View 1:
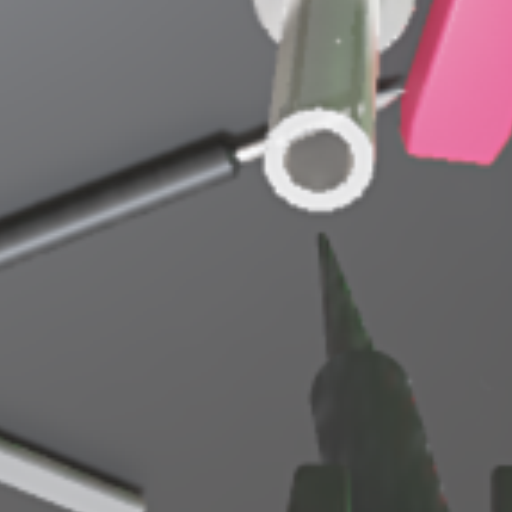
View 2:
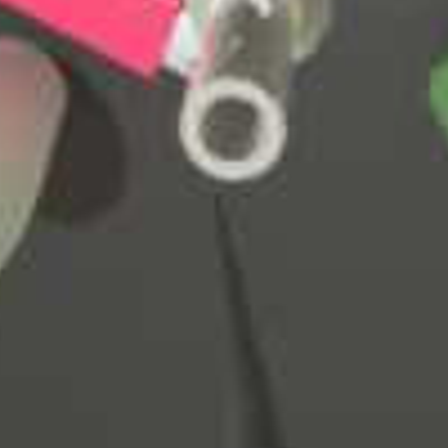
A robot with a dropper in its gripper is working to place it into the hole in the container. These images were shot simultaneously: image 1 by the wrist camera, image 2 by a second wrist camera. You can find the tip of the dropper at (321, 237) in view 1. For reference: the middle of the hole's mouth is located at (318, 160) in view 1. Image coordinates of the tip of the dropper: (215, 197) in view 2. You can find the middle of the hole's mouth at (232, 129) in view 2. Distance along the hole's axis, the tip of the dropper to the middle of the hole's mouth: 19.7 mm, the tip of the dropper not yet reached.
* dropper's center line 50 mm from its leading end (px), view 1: (358, 384)
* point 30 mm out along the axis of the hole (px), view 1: (308, 275)
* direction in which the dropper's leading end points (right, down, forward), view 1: [-0.10, -0.35, 0.93]
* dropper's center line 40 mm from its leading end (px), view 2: (249, 400)
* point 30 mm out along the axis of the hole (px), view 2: (213, 224)
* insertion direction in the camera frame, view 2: [0.01, -0.56, 0.83]
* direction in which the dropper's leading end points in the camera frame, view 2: [-0.14, -0.66, 0.74]
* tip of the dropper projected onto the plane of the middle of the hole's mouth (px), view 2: (227, 137)
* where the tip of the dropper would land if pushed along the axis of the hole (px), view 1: (327, 163)
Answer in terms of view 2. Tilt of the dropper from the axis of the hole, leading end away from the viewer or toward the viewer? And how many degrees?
toward, 5.4°
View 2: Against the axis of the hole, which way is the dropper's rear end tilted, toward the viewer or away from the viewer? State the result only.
away
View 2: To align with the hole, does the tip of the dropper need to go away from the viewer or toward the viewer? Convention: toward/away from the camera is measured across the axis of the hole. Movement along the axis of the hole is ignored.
toward
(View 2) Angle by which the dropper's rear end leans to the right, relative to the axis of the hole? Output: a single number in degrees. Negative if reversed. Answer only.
10.3
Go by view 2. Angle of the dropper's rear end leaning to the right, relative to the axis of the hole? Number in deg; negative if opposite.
10.3
